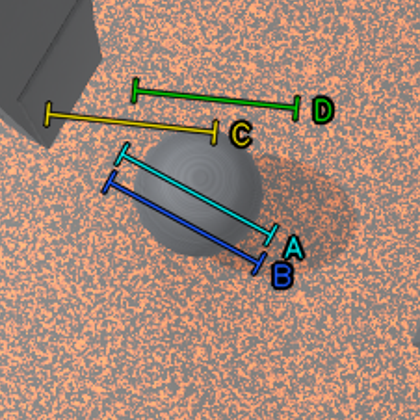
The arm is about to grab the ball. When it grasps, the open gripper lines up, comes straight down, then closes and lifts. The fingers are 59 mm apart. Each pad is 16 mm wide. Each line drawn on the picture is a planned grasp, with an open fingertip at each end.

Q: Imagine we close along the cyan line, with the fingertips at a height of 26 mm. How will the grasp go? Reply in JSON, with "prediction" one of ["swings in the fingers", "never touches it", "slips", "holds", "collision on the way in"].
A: {"prediction": "holds"}
